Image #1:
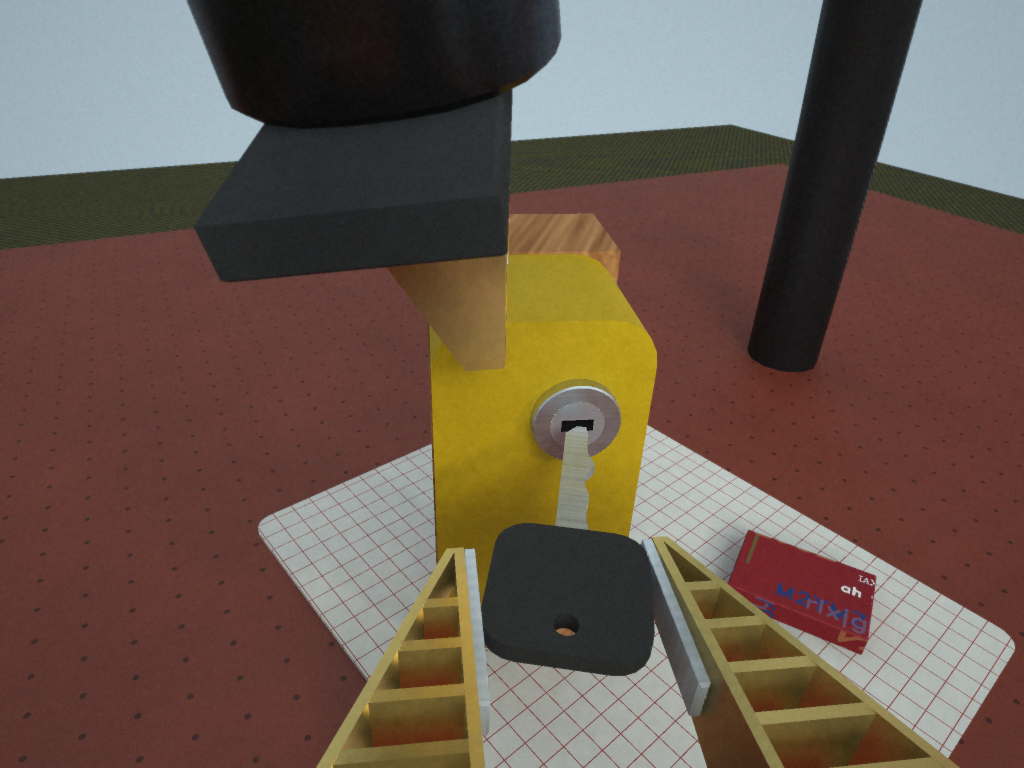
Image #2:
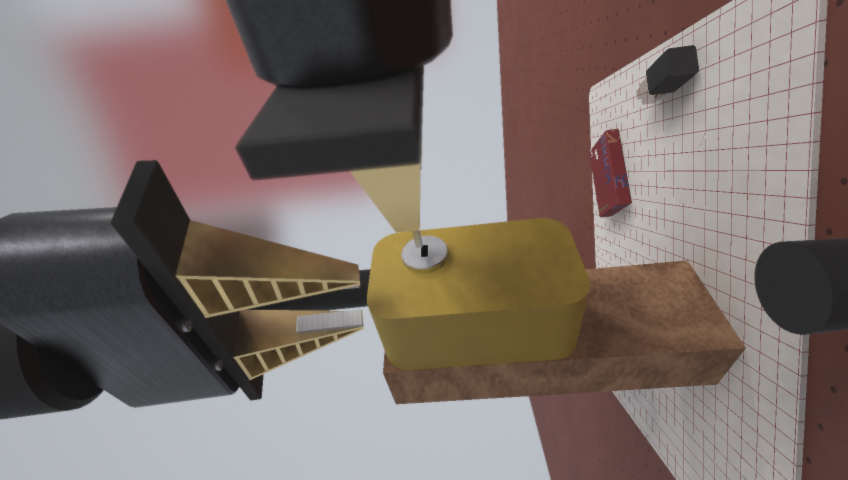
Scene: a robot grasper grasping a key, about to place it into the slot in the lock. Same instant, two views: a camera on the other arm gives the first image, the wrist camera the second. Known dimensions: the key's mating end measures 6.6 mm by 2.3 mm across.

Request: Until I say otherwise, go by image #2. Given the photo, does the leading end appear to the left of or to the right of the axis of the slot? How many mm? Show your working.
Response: Leading end at (419, 244), slot at (424, 251)
Gap along the axis ≈ 4.1 mm
Pushed straight in, it lands at (421, 251)
Its miss has a component of 3.2 px to the left
Scale that way ≈ 2.27 px/mm
Offset = 3.2 / 2.27 = 1.4 mm
Answer: 1.4 mm left
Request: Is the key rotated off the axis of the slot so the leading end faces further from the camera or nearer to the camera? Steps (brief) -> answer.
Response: If it were straight, the key would be seen about 47° from end-on
It's seen about 33° from end-on
Its tail end leans 47 - 33 = 14° nearer to the camera, so its leading end points further from the camera
Answer: further
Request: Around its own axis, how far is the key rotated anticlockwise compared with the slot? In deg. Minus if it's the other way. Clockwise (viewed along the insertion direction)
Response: -1
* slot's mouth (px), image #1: (577, 425)
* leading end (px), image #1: (581, 430)
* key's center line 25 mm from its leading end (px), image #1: (575, 505)
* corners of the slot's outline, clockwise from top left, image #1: (561, 420), (593, 419), (592, 430), (560, 431)
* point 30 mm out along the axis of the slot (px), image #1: (609, 515)
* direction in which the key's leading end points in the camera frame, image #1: [0.13, -0.51, 0.85]
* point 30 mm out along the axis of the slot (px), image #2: (414, 196)
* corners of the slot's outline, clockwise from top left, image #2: (420, 245), (427, 244), (427, 256), (420, 257)
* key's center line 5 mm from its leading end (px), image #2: (418, 238)
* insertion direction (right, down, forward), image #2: [0.13, 0.72, 0.69]
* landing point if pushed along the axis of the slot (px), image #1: (577, 420)
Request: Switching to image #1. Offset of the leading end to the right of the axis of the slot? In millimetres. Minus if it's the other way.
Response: 0.4
